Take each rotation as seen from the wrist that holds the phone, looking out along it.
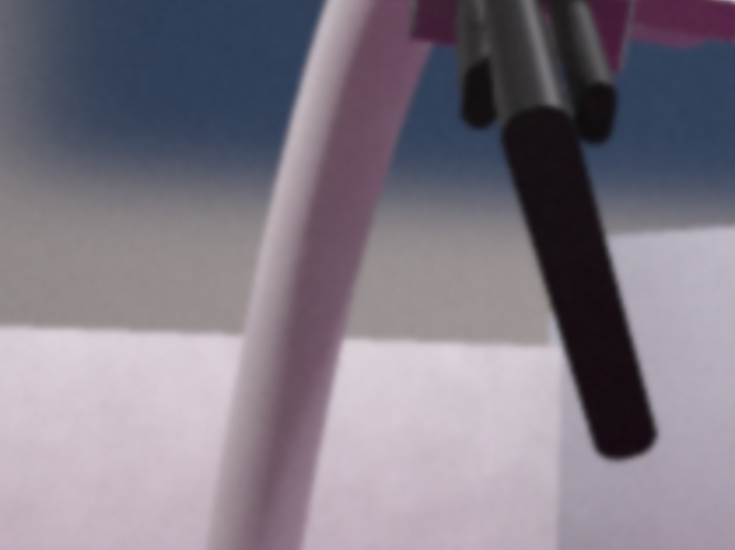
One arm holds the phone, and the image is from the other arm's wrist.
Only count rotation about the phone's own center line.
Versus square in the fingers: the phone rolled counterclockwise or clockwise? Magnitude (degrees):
clockwise, 24 deg
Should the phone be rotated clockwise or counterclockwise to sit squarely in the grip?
counterclockwise
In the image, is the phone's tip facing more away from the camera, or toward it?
toward
